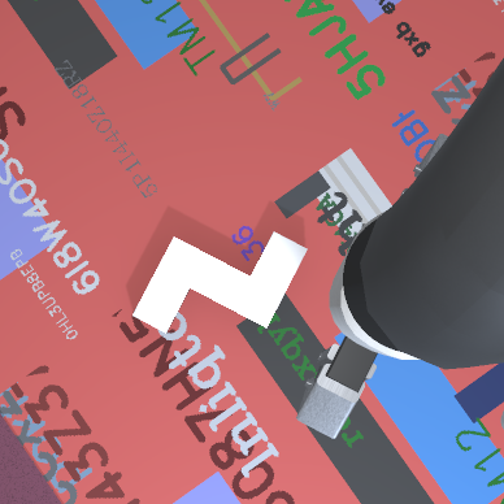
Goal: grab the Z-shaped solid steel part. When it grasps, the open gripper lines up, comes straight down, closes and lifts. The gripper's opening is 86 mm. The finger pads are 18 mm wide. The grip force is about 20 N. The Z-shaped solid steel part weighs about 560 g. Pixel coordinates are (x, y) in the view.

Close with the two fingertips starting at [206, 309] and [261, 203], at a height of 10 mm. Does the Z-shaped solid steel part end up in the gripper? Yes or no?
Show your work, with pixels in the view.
Way in: clear.
The fingers overlap it by 7 mm from their tips.
Width at the pads: 26 mm
Once gripped, the pads press on it head-on.
Weight: about 560 g
Center of mass: [220, 282], 1 mm horizontally from the middle of where it's gripped
The pads can hold that.
Answer: Yes
